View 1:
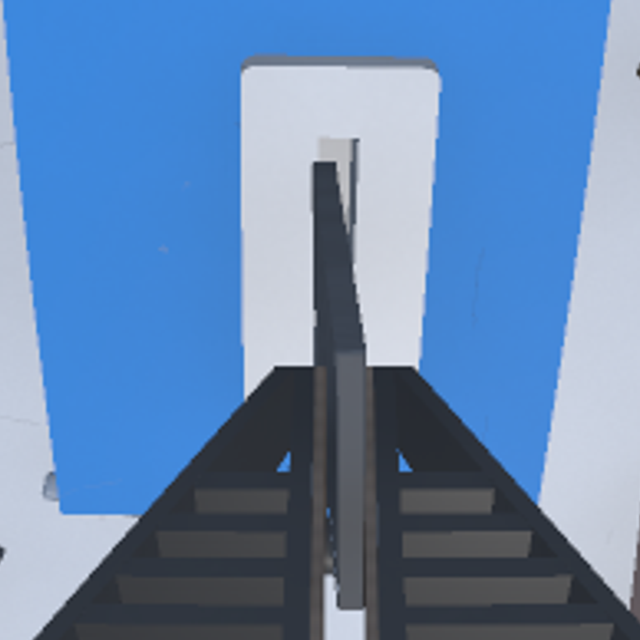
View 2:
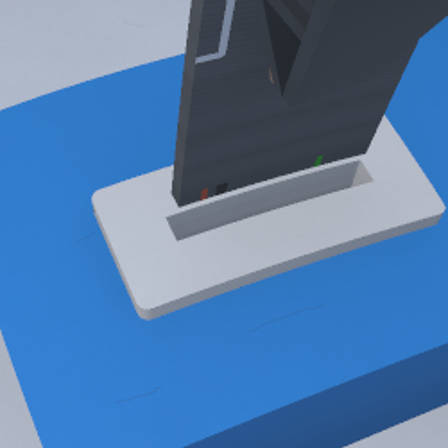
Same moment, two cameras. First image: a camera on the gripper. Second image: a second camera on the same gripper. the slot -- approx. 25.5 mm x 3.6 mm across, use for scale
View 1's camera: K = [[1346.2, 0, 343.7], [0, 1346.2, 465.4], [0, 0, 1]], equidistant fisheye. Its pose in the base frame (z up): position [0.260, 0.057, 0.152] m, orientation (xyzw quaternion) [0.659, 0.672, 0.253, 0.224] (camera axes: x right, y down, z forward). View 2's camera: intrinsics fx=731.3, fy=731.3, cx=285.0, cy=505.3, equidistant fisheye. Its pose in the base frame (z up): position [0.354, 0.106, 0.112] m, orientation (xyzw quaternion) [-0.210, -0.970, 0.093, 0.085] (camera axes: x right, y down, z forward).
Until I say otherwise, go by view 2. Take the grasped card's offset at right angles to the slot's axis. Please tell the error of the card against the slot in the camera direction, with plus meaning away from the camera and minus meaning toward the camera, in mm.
+0.8 mm
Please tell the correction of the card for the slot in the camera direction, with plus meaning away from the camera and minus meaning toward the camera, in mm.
-0.8 mm
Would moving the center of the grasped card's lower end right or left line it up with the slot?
Right
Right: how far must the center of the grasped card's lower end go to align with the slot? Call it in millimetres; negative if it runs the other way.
+0.6
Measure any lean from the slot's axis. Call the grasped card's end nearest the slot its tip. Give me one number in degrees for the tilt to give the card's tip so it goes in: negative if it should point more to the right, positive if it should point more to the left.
-3°
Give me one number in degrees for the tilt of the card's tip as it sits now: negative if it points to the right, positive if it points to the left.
+3°
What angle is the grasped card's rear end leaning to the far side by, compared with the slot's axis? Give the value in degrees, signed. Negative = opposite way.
0
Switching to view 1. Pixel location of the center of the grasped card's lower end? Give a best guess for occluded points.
(324, 279)
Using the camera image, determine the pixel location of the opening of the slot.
(334, 259)
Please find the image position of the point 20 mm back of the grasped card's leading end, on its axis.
(339, 399)
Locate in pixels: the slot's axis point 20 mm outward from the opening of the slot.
(341, 382)
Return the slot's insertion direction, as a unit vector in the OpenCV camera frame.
[-0.03, -0.64, 0.77]
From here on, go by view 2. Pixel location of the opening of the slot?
(273, 196)
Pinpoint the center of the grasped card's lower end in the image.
(272, 171)
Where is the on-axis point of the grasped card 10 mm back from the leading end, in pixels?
(289, 115)
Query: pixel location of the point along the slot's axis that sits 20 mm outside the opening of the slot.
(296, 77)
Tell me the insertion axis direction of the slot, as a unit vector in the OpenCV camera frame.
[-0.13, 0.22, 0.97]
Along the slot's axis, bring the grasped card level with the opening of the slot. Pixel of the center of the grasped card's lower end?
(269, 190)
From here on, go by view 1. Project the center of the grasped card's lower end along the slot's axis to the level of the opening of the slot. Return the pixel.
(324, 259)
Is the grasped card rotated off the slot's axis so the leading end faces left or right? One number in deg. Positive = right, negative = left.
-2
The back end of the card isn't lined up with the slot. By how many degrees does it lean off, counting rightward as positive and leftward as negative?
+2°
